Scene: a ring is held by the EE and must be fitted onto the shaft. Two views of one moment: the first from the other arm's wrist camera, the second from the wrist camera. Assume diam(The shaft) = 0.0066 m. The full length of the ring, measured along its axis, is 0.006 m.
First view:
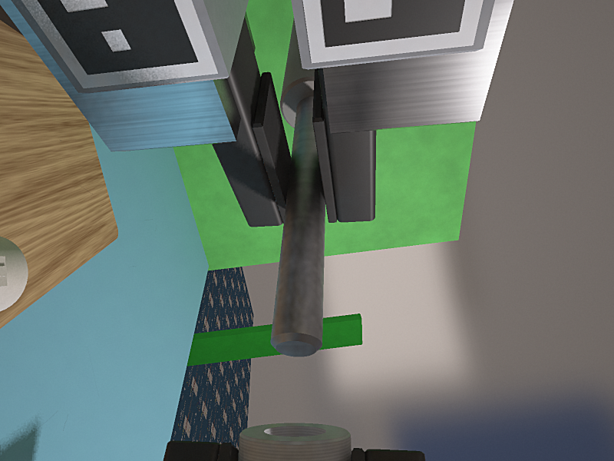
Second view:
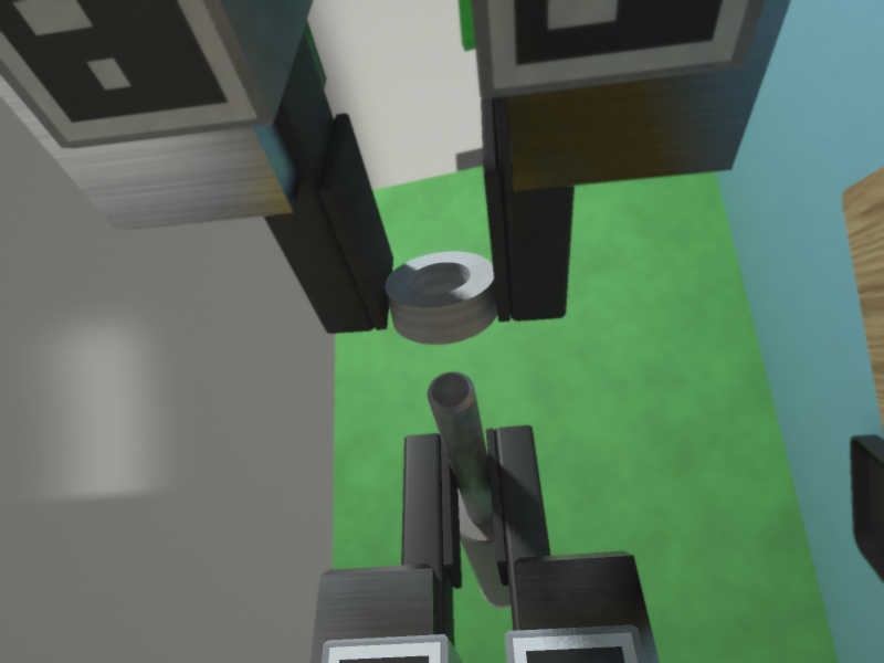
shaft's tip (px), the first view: (295, 349)
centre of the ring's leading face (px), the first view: (295, 430)
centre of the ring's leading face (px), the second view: (445, 314)
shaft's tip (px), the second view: (450, 389)
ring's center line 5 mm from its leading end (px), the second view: (440, 281)
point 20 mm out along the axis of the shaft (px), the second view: (426, 298)
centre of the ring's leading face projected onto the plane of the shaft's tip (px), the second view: (452, 346)
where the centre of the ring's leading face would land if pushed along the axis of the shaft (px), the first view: (298, 368)
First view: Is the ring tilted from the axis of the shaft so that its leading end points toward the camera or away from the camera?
toward
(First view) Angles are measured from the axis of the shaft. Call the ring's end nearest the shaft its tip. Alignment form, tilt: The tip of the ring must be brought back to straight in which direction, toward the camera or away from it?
The tip must be brought back 20.0° away from the camera.
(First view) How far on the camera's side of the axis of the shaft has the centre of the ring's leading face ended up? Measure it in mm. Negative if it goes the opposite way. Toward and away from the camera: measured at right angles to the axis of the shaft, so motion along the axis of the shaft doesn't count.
-6.9
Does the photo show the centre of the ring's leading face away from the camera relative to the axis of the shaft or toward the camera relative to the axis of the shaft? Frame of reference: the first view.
away
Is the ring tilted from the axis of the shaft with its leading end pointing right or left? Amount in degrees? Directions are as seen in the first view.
left, 3.3°
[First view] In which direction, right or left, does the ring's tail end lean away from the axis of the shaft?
right
